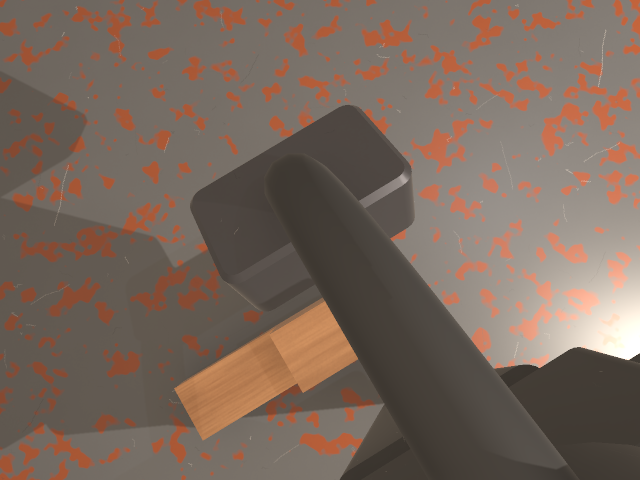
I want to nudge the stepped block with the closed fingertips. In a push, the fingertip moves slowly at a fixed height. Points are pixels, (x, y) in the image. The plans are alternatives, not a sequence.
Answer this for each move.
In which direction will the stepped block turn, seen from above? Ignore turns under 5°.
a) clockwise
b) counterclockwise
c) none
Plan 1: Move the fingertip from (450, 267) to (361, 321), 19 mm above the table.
c
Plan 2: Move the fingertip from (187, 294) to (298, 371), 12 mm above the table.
b
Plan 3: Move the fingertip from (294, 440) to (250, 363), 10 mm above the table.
a
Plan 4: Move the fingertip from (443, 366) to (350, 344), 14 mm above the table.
b
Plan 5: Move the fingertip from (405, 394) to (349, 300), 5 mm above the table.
b
